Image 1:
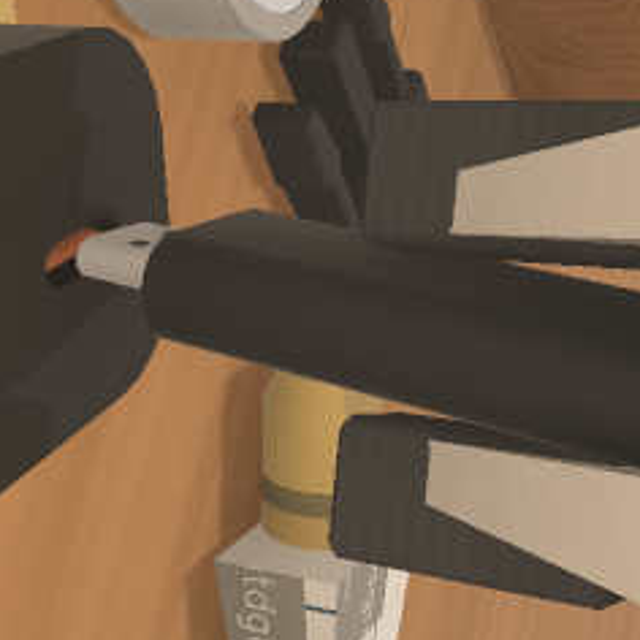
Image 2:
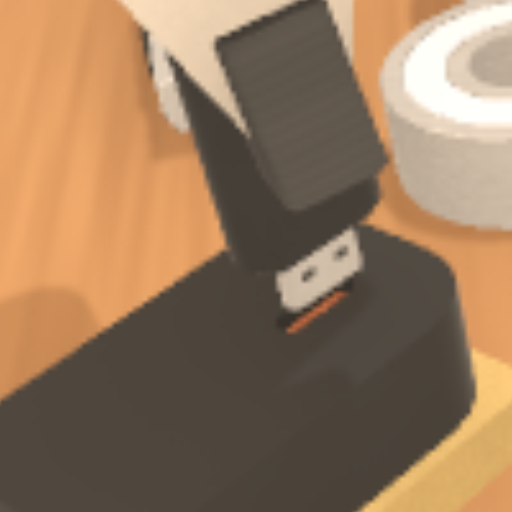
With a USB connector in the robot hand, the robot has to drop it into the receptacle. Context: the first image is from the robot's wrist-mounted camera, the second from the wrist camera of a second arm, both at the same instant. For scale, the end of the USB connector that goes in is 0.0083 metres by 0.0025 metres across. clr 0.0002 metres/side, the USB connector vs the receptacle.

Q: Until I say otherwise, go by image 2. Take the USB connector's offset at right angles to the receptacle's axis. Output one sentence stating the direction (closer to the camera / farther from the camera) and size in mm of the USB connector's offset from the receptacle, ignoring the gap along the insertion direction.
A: The USB connector is 1 mm farther from the camera.
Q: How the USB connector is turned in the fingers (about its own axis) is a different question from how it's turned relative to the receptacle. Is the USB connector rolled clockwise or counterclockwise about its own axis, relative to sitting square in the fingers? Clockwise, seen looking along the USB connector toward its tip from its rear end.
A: counterclockwise
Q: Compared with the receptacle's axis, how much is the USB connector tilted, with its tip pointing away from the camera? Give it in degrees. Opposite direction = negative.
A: 7
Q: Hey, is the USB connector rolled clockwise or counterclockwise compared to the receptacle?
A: clockwise
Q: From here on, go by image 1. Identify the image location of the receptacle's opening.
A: [83, 251]
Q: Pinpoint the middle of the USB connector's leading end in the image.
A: [112, 246]
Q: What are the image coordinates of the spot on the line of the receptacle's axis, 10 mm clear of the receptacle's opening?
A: [221, 266]
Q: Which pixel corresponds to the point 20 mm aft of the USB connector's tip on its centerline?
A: [390, 314]
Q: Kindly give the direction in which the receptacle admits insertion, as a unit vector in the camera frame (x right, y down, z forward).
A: [-0.92, -0.11, 0.38]
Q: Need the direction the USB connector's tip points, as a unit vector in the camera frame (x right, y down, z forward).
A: [-0.88, -0.22, 0.42]
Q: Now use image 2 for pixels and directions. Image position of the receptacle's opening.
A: [315, 303]
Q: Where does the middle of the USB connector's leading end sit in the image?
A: [323, 284]
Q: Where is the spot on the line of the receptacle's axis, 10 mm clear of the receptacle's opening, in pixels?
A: [293, 214]
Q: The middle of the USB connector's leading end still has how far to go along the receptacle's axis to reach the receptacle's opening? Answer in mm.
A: 1 mm
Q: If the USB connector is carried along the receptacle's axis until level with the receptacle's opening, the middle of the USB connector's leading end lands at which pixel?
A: [326, 295]
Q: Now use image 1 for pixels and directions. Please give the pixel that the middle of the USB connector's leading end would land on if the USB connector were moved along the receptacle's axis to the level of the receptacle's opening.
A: [94, 245]
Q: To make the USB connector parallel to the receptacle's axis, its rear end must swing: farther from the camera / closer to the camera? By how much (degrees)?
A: 3° farther
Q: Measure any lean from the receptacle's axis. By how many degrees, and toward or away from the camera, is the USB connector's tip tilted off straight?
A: 3 degrees, away from the camera.
